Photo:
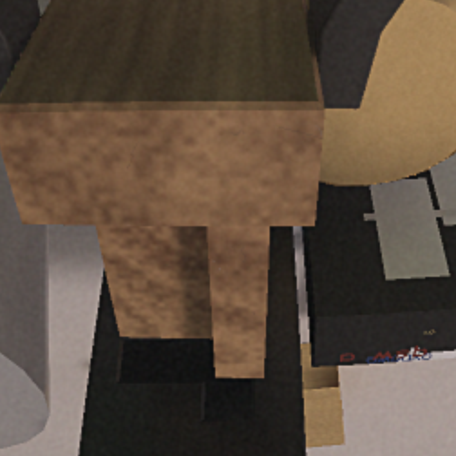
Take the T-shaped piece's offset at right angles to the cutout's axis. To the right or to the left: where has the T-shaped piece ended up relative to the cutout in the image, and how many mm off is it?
To the right, 4.4 mm
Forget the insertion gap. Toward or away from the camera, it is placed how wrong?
Too much toward the camera
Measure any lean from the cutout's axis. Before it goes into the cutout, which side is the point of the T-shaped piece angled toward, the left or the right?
It's angled toward the left.
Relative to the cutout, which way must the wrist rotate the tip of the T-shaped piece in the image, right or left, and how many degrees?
Right, 3.8 degrees
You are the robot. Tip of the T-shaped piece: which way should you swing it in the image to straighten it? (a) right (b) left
a
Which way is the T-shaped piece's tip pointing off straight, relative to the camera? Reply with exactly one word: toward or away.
toward
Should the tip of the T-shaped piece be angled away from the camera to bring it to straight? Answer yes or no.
yes
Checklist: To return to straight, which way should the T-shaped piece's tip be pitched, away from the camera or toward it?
The tip should be pitched 4.9° away from the camera.
